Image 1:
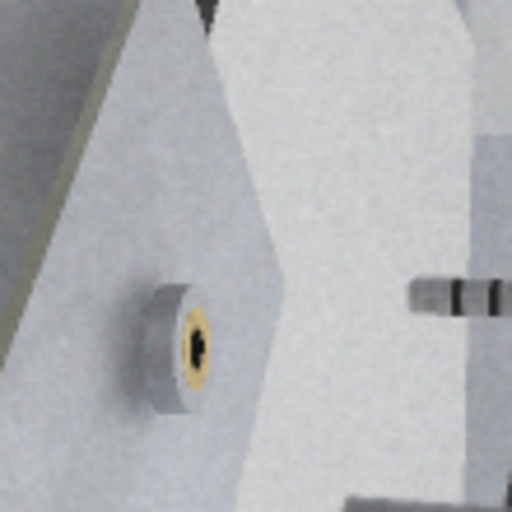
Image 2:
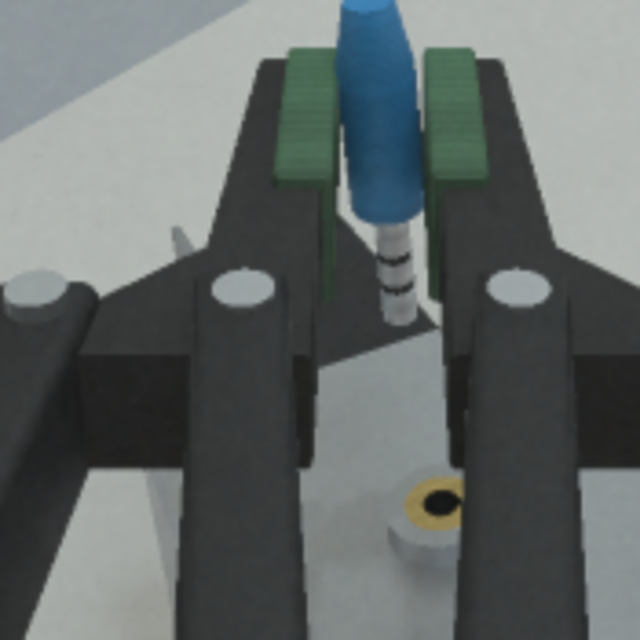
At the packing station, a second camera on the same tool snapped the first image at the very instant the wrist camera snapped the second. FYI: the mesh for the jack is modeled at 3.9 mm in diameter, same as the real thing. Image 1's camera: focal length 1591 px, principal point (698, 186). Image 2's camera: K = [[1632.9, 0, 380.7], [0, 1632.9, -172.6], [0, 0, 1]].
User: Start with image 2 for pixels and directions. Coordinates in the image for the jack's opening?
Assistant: (441, 503)
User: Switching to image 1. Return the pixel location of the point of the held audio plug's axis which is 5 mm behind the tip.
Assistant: (462, 297)
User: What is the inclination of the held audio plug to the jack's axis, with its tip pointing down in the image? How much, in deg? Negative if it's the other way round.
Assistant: -3
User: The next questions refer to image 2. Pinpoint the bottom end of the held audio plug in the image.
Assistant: (401, 318)
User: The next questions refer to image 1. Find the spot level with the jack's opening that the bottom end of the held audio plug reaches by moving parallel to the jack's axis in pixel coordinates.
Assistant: (210, 299)
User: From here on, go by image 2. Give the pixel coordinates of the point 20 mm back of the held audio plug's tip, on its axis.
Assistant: (383, 150)
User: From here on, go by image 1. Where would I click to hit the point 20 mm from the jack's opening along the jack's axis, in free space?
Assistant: (417, 344)
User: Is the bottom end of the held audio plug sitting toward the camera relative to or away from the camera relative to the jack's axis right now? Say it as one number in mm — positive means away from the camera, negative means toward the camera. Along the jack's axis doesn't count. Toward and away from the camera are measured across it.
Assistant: 3.9
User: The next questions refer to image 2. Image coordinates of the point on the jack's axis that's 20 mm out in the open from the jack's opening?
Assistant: (419, 338)
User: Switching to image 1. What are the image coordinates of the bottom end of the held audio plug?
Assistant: (409, 295)
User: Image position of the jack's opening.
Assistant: (196, 348)
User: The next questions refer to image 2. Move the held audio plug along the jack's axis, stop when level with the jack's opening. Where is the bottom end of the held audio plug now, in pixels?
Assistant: (421, 466)
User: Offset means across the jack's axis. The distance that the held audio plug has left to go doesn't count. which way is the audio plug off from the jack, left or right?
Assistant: left
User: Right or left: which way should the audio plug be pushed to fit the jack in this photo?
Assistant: It should be pushed to the right.
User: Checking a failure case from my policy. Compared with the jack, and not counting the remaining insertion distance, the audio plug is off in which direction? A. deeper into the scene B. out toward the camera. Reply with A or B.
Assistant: A
